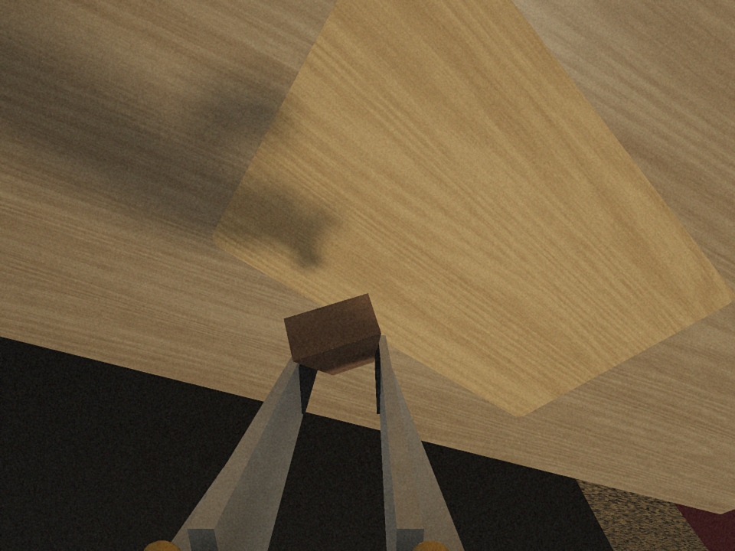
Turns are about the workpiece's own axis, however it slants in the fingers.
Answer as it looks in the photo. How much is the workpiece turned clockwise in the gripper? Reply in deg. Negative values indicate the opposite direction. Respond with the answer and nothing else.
-18
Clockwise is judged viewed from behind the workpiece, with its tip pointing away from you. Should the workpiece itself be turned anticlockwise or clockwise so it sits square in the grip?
clockwise
